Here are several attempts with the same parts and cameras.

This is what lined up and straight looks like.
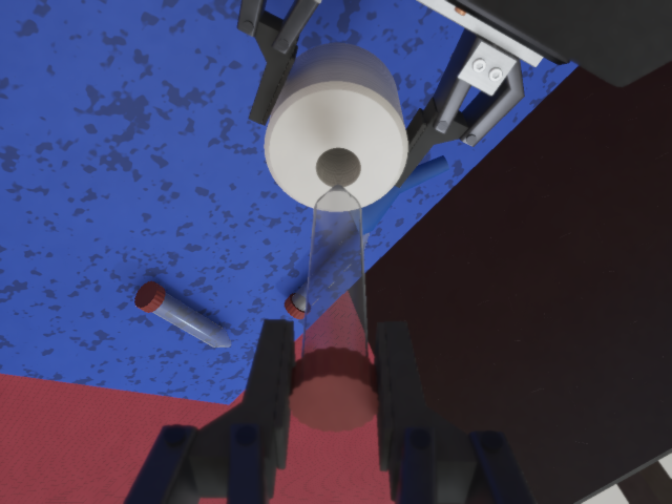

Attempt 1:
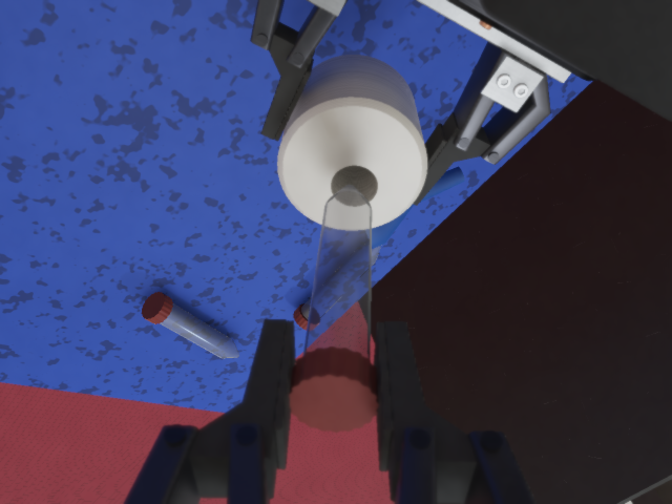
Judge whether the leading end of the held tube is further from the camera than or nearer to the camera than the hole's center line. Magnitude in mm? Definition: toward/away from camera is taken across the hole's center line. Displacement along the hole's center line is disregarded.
nearer, 1.5 mm
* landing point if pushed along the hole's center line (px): (349, 183)

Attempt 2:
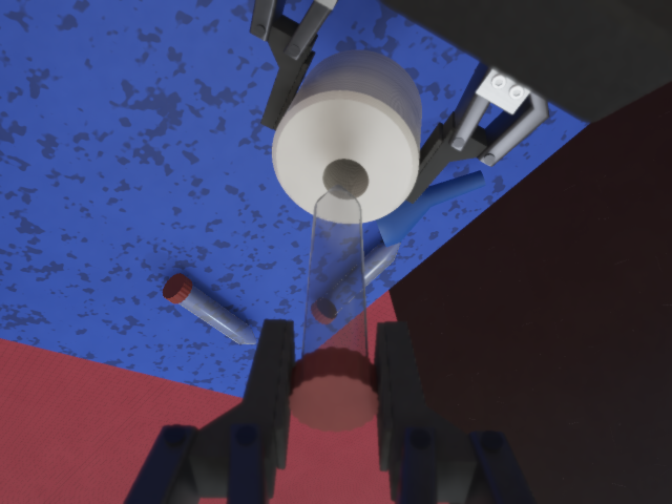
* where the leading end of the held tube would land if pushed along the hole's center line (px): (341, 178)

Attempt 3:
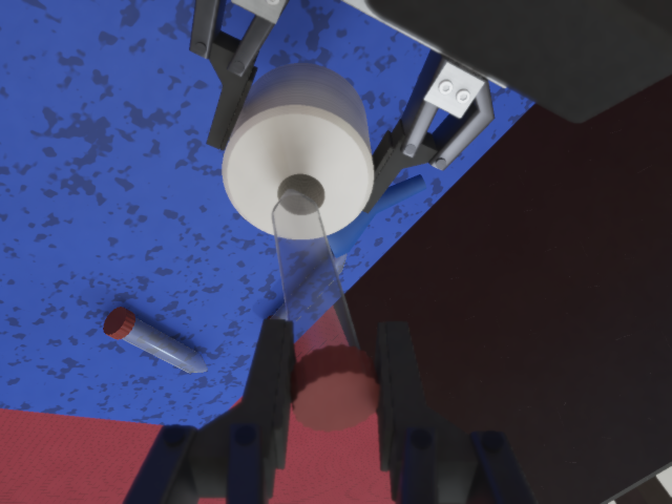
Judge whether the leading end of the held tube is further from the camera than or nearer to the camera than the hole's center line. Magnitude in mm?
nearer, 1.2 mm
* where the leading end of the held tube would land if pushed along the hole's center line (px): (290, 191)

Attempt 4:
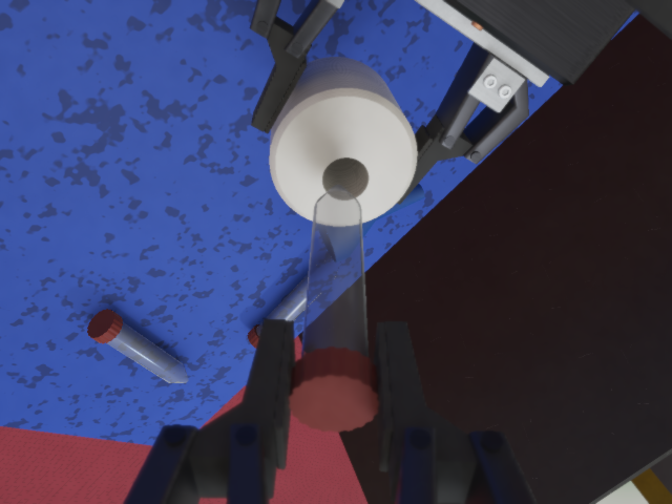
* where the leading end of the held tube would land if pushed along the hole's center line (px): (336, 181)

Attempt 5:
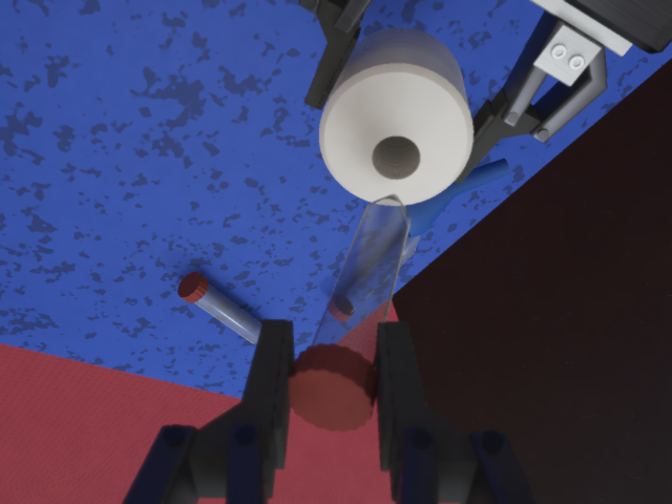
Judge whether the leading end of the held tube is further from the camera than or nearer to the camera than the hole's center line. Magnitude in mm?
further, 13.4 mm
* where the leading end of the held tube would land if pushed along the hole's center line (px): (394, 187)

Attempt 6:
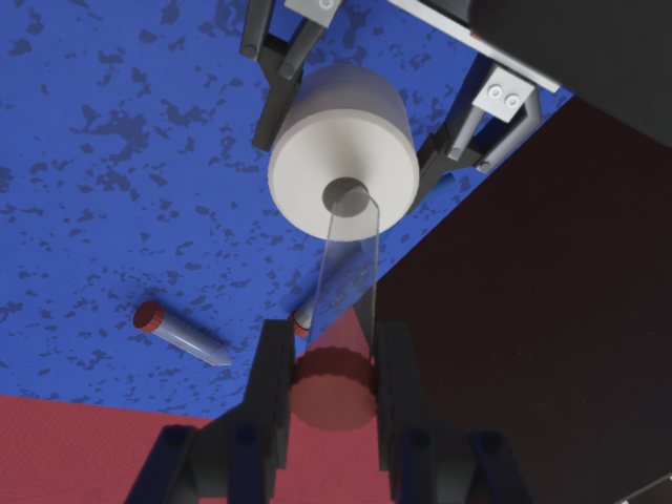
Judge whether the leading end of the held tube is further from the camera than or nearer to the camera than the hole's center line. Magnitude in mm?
nearer, 3.5 mm
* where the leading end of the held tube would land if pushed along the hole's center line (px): (358, 190)

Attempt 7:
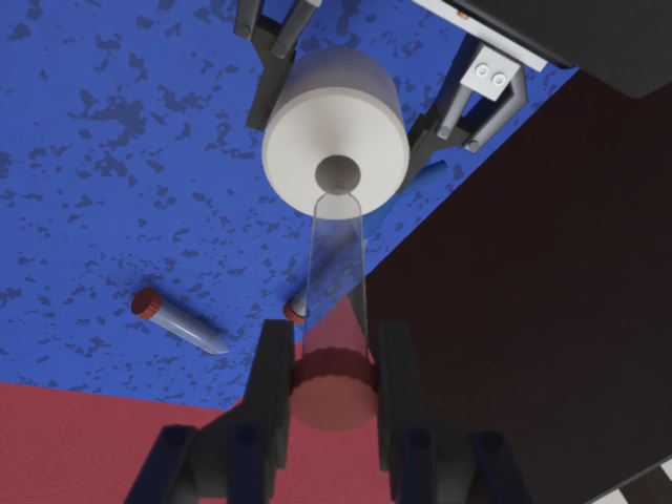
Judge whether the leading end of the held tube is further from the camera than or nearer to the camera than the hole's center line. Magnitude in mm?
further, 0.2 mm
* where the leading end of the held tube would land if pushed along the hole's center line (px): (338, 176)
